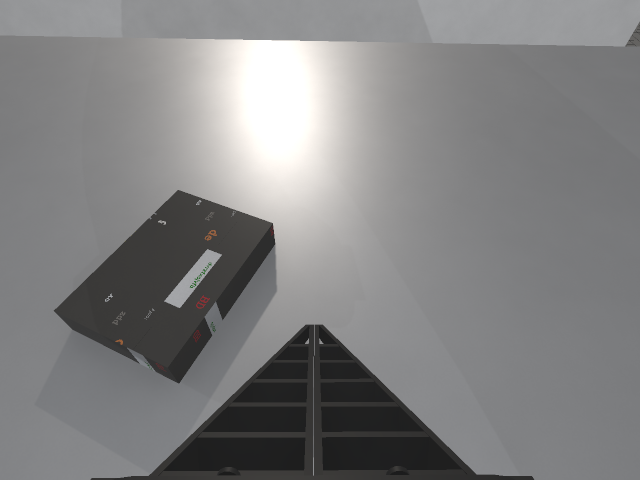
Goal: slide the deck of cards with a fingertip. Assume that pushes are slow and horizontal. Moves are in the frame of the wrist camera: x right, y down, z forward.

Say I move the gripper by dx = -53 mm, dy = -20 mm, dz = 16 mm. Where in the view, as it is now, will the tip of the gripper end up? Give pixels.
(204, 281)

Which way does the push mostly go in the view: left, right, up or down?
left

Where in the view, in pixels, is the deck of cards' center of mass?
(178, 273)

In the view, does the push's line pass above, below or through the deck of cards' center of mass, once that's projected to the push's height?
Through it

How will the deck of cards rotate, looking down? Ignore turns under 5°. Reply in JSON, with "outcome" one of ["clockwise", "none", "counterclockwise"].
{"outcome": "none"}
